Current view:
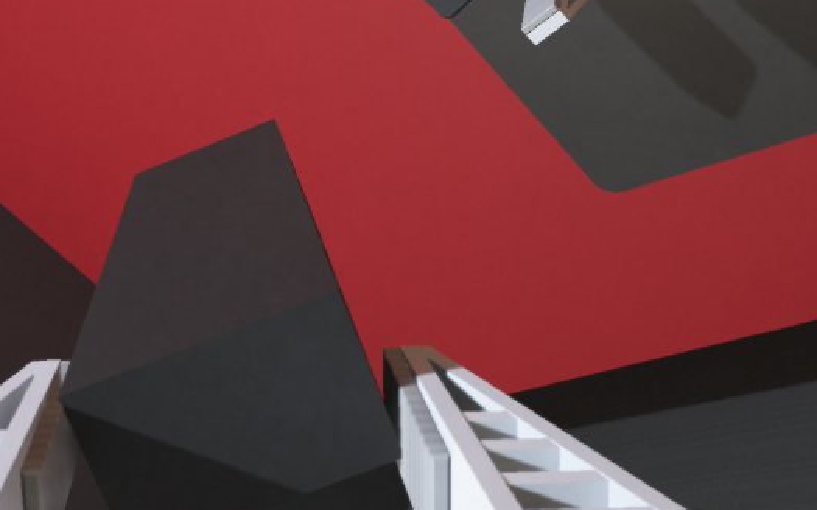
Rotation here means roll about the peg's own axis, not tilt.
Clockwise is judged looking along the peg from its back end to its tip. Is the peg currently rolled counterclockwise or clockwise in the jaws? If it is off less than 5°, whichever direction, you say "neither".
Counterclockwise

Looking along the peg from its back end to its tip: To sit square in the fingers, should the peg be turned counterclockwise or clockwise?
Clockwise
